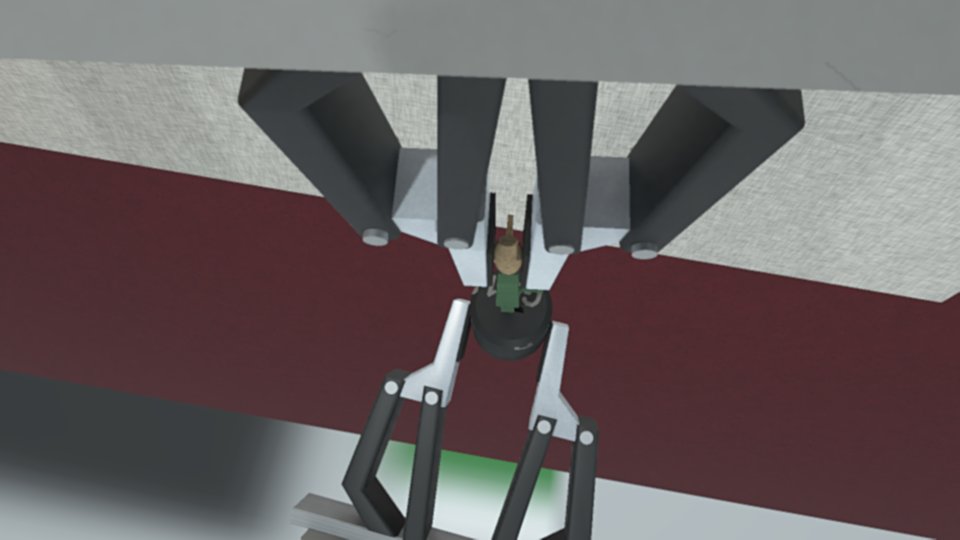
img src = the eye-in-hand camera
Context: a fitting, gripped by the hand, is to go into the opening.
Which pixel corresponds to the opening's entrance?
(517,309)
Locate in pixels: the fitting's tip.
(507,309)
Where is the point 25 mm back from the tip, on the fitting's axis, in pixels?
(507,291)
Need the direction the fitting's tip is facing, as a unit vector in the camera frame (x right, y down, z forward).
[0.04, 0.27, 0.96]
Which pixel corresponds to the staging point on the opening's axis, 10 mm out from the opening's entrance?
(518,300)
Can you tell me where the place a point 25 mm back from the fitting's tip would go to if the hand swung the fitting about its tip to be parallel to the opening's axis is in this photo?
(508,287)
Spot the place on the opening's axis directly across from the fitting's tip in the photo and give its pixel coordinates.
(517,307)
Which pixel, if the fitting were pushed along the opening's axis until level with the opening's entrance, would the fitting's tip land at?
(507,310)
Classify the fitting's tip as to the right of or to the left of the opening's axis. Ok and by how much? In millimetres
Left, 3.4 mm
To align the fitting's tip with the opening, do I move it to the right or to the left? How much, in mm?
Right, 3.4 mm
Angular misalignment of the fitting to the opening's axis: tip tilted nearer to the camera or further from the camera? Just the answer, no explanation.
Further
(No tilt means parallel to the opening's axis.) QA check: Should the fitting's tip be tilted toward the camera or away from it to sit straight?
The tip should be tilted 3° toward the camera.
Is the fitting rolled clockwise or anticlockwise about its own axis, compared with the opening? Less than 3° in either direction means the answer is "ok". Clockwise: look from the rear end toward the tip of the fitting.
Anticlockwise
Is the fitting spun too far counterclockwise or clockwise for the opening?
Counterclockwise
